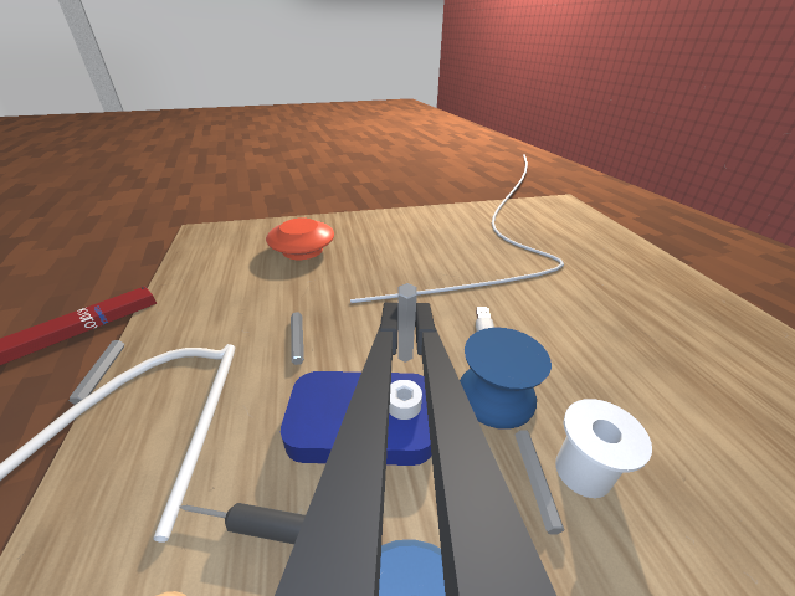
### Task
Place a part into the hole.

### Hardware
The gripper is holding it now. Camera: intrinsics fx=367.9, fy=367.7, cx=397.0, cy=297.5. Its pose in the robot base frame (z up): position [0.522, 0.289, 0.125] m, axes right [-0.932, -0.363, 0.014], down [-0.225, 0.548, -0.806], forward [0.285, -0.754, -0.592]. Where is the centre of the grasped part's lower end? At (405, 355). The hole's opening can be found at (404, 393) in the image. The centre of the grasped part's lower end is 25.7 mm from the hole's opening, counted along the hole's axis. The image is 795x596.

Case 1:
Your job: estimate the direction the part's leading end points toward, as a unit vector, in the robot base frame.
[0.08, -0.22, -0.97]
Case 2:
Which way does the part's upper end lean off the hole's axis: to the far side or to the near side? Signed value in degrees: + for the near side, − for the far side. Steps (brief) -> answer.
Leading end at (405, 355)
30 mm back along its center line: (406, 313)
If it were straight, that would be at (407, 300)
The difference has a component of 11.2 px to the near side
At about 1.59 px/mm, that's 11.2 / 1.59 = 7.0 mm
Its upper end leans asin(7.0 / 30) = 13° that way, so its leading end points to the far side
So: 13
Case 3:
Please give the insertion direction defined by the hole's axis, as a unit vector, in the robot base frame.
[0.00, 0.00, -1.00]
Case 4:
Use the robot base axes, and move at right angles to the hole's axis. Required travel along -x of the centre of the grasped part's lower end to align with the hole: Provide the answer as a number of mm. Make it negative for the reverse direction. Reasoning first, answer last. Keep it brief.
Move right ≈ 0.2 mm, along [-0.95, -0.32, 0.00]
Move to the far side ≈ 0.2 mm, along [0.32, -0.95, 0.00]
x: 0.2 × -0.95 + 0.2 × 0.32 = -0.1 mm
So: 0.1
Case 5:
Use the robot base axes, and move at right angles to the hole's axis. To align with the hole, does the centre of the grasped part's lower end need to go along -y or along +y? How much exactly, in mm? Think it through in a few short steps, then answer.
Move right ≈ 0.2 mm, along [-0.95, -0.32, 0.00]
Move to the far side ≈ 0.2 mm, along [0.32, -0.95, 0.00]
y: 0.2 × -0.32 + 0.2 × -0.95 = -0.3 mm
So: -y, 0.3 mm
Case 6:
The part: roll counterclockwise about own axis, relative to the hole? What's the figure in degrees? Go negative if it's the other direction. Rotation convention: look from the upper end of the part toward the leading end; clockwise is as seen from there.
0
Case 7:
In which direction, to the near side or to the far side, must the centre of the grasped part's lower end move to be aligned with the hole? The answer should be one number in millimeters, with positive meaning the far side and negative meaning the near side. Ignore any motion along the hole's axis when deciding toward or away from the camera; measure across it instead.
0.2
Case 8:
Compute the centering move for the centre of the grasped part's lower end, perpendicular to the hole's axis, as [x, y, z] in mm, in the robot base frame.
[-0.2, -0.3, 0.0]
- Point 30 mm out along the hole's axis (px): (406, 348)
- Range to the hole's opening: 18.3 cm
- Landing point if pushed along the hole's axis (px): (403, 393)
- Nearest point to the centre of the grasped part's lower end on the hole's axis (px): (405, 355)
